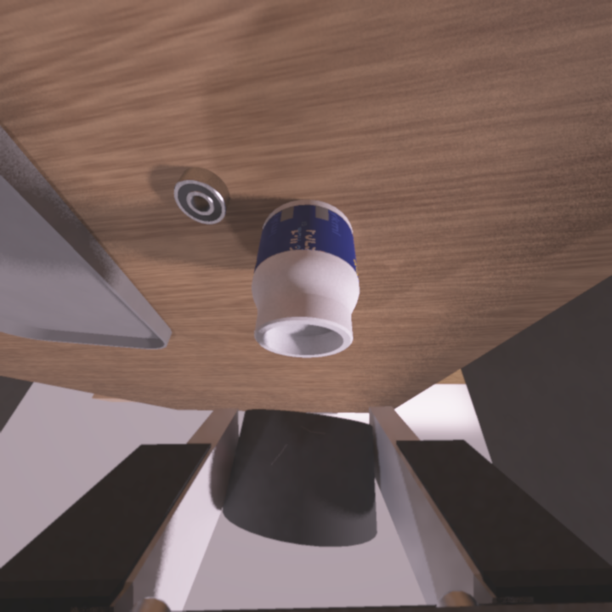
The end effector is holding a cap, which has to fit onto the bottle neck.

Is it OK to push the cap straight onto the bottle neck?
Not yet. Swing the cap's back end 4° to the right, pivoting on its leading end. Shift the cap 3 mm to the left and 4 mm toward the viewer. Then guide it straight on.
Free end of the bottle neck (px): (303, 342)
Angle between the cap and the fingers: 58°
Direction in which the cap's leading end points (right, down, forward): [0.11, -0.85, 0.52]
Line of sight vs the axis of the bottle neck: 68°
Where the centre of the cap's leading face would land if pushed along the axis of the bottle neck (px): (309, 345)
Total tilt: 4°
